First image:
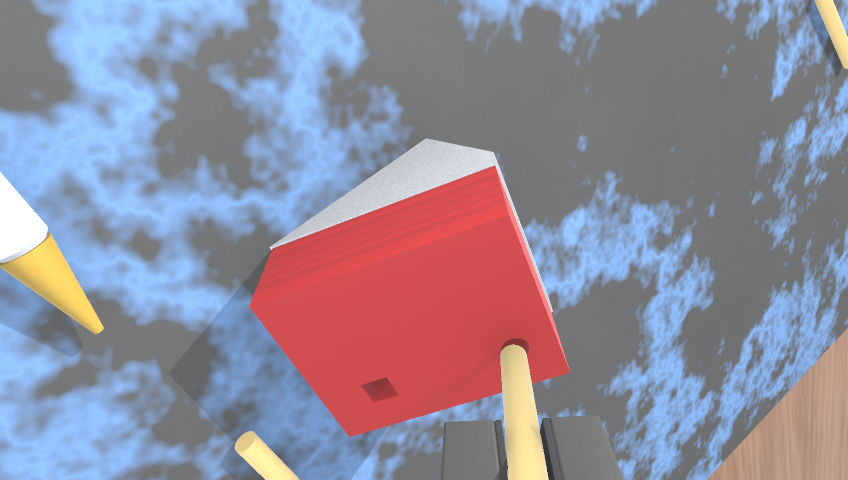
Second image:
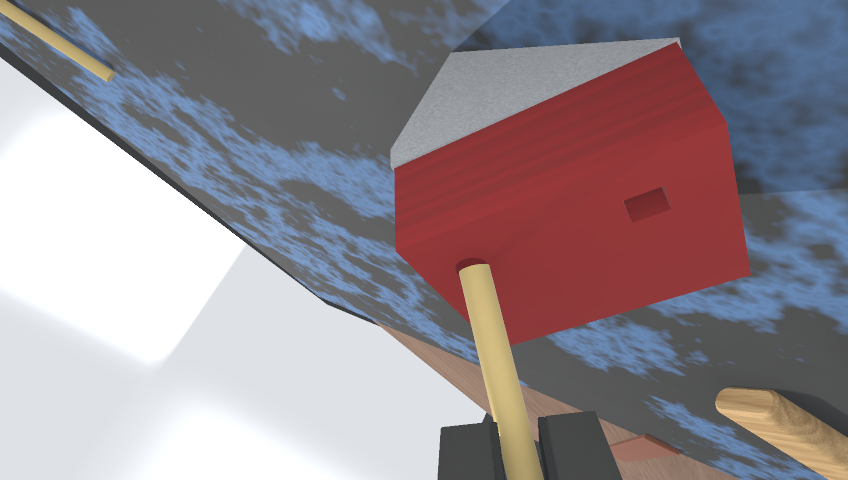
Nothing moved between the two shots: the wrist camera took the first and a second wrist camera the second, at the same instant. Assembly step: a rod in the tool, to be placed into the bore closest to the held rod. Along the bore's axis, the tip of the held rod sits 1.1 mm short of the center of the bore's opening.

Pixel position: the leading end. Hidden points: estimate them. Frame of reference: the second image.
[474, 269]
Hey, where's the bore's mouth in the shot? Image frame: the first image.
[515, 348]
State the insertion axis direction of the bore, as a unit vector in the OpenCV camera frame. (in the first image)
[-0.02, -0.53, 0.85]
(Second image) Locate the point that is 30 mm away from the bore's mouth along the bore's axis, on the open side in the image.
[493, 452]
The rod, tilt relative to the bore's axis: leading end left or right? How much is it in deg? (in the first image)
right, 2°
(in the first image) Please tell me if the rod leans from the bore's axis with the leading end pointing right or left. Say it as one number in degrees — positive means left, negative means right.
-2
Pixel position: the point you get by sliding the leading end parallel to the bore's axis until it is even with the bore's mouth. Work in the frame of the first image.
[512, 352]
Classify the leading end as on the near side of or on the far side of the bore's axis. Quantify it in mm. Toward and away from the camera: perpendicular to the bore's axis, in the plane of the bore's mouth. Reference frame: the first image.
far side, 0.9 mm
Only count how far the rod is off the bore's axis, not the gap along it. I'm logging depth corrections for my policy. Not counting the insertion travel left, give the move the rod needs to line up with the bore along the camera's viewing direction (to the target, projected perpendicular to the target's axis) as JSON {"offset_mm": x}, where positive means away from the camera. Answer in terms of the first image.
{"offset_mm": -0.9}
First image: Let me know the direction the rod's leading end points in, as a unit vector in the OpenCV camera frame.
[0.10, -0.20, 0.97]
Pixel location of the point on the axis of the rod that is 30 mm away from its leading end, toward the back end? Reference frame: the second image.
[521, 463]
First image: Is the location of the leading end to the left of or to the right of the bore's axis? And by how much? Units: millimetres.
left, 0.7 mm
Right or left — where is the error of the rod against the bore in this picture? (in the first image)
Left
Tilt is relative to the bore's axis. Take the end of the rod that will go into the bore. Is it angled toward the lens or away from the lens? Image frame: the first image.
Away from the lens
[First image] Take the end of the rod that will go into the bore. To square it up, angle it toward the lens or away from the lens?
Toward the lens
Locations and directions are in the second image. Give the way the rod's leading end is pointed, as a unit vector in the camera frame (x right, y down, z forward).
[-0.21, -0.92, 0.33]
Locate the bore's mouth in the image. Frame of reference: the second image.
[471, 267]
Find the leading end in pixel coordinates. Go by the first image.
[513, 357]
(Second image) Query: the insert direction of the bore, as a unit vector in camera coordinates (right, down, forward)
[-0.05, -0.77, 0.64]
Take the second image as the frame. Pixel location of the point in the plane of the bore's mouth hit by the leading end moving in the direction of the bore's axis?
[473, 263]
